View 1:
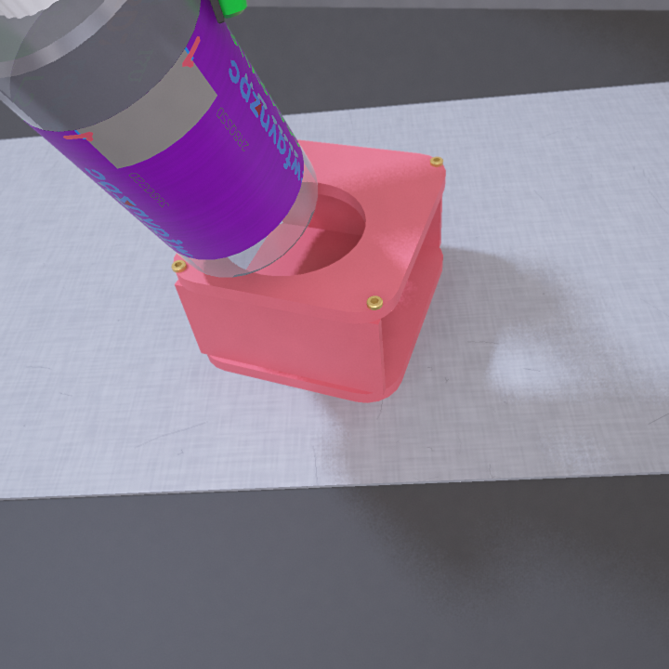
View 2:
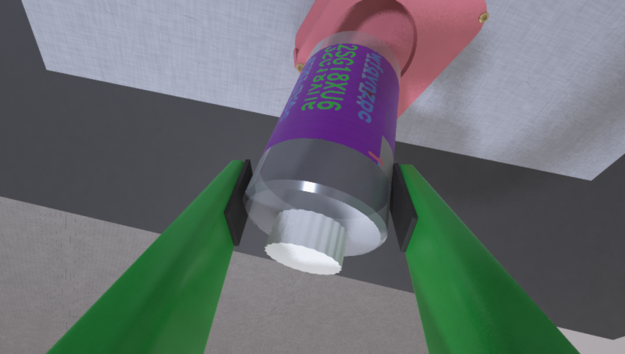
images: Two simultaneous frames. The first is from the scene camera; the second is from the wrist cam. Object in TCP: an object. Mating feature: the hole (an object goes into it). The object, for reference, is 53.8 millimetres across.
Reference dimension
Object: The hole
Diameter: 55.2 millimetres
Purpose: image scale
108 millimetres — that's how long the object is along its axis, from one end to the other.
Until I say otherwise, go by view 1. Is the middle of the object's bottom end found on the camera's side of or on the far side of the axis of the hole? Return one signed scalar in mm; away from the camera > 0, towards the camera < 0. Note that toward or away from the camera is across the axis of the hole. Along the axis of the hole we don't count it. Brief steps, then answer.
View 1: leading end at (246,209), hole at (292,225)
View 2: leading end at (351,78), hole at (371,51)
Let g be the gap along the axis, d the offset away from view 1's camera, and s the offset to the right in view 1
s ≈ -14.7 mm
In view 1 it looks 8.1 mm out along the axis: 0.79 g + 0.61 d + 0.02 s = 8.1
In view 2 it looks 1.9 mm out along the axis: 0.37 g - 0.57 d + 0.73 s = 1.9
Solving: g = 18.5 mm, d = -10.2 mm
Answer: -10.2

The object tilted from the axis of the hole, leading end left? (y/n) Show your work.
Leading end at (246,209)
50 mm back along its center line: (163,111)
If it were straight, that would be at (211,66)
The difference has a component of 54.2 px left
At about 3.61 px/mm, that's 54.2 / 3.61 = 15.0 mm
Its tail end leans asin(15.0 / 50) = 17° that way, so its leading end points right
Answer: no

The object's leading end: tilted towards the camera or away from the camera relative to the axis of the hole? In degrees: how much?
away, 15°

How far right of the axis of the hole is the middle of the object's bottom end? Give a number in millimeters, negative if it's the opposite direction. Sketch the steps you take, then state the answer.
Leading end at (246,209), hole at (292,225)
Gap along the axis ≈ 18.5 mm
Pushed straight in, it lands at (256,250)
Its miss has a component of 40.1 px left
Scale that way ≈ 2.72 px/mm
Offset = 40.1 / 2.72 = 14.7 mm
Answer: -14.7

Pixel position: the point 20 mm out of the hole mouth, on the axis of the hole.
(283,180)

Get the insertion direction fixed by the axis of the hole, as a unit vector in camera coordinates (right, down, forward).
[0.10, 0.67, 0.74]

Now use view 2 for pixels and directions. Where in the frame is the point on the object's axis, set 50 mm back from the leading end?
(334,140)

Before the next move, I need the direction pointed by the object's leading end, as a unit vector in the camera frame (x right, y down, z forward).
[0.24, -0.79, 0.57]

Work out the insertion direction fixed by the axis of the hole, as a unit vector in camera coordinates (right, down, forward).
[-0.08, -0.64, 0.76]

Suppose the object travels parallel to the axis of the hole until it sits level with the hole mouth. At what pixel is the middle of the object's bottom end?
(345,67)
